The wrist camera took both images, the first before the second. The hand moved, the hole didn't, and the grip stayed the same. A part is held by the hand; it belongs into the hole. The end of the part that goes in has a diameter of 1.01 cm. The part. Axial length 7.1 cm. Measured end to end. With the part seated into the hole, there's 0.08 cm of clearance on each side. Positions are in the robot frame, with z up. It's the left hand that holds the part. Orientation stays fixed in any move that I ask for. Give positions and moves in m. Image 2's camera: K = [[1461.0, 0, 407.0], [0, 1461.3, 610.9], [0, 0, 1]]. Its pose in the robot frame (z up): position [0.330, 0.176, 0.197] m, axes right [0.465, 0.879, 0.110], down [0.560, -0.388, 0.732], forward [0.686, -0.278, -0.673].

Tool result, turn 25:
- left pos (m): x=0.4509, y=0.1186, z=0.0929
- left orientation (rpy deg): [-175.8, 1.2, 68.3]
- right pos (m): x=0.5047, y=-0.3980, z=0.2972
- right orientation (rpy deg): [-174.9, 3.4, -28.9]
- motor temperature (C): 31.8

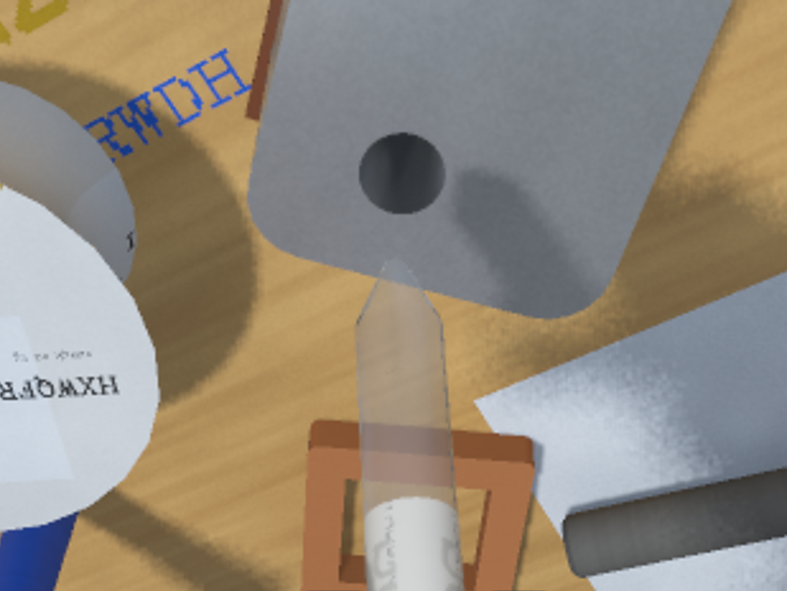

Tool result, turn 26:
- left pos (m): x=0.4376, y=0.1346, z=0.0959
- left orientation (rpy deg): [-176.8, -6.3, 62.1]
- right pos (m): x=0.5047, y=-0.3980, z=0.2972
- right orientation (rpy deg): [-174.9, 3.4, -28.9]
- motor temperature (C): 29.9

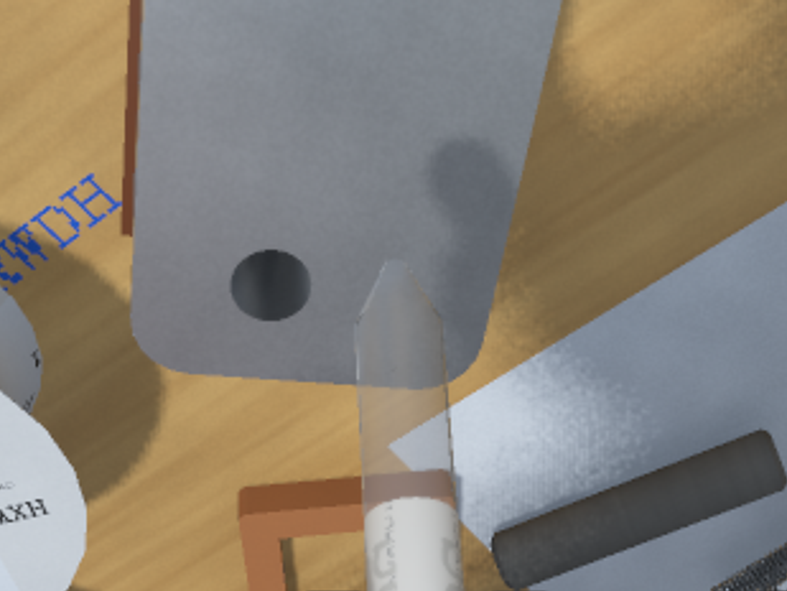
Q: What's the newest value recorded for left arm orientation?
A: [-176.8, -6.3, 62.1]

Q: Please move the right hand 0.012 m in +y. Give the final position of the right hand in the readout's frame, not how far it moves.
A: x=0.5047, y=-0.3860, z=0.2972
